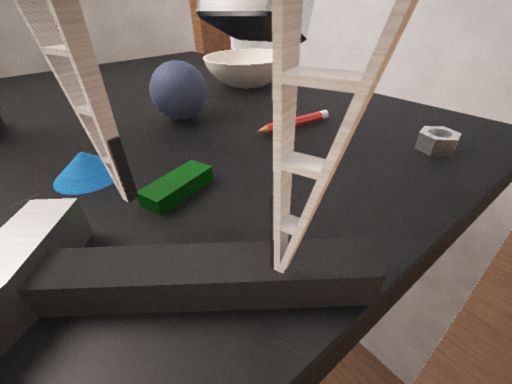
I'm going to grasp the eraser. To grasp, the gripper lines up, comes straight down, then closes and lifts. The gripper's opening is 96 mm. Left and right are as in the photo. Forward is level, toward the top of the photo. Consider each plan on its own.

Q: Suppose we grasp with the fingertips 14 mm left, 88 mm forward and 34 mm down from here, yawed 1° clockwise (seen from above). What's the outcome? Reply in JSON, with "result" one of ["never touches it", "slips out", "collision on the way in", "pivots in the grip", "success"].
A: {"result": "collision on the way in"}

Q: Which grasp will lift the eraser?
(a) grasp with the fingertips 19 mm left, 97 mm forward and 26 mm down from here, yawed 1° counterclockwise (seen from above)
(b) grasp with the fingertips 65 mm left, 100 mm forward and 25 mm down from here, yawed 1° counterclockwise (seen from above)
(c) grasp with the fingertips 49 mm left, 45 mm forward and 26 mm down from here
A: (a)

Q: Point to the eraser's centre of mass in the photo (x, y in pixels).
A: (177, 185)
